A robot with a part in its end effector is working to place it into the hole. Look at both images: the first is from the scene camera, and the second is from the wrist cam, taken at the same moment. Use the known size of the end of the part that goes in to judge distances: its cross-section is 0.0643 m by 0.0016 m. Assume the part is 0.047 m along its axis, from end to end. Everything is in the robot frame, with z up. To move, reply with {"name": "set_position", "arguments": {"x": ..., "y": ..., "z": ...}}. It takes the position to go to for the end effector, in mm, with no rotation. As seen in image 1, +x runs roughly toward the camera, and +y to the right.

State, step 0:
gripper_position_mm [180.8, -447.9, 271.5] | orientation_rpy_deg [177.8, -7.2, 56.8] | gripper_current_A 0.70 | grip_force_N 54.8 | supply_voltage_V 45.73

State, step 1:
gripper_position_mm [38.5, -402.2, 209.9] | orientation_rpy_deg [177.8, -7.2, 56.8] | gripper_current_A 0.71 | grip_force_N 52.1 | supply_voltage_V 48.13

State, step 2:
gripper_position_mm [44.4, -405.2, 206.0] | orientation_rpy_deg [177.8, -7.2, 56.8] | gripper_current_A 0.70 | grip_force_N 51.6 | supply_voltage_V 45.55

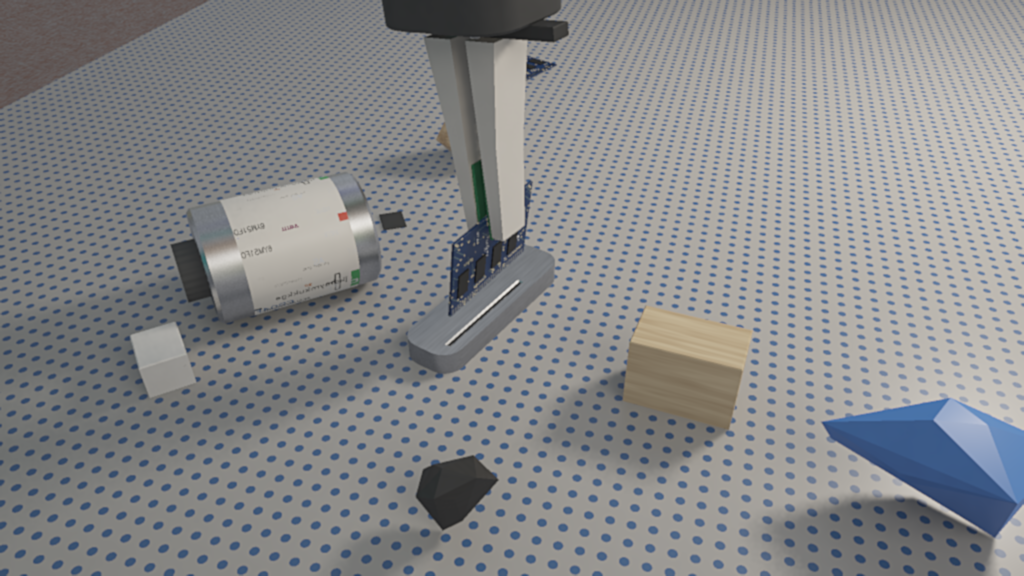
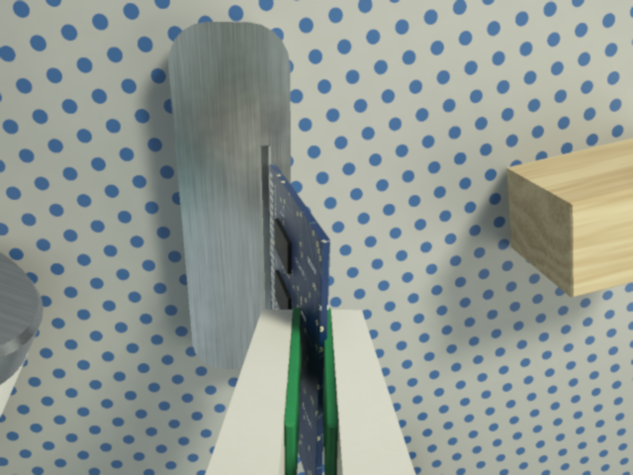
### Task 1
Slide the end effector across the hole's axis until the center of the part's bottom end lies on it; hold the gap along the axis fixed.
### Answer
{"name": "set_position", "arguments": {"x": 44.5, "y": -406.5, "z": 206.0}}
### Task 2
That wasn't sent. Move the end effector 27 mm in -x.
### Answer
{"name": "set_position", "arguments": {"x": 17.4, "y": -405.2, "z": 206.0}}
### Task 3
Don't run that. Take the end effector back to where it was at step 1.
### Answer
{"name": "set_position", "arguments": {"x": 38.5, "y": -402.2, "z": 209.9}}
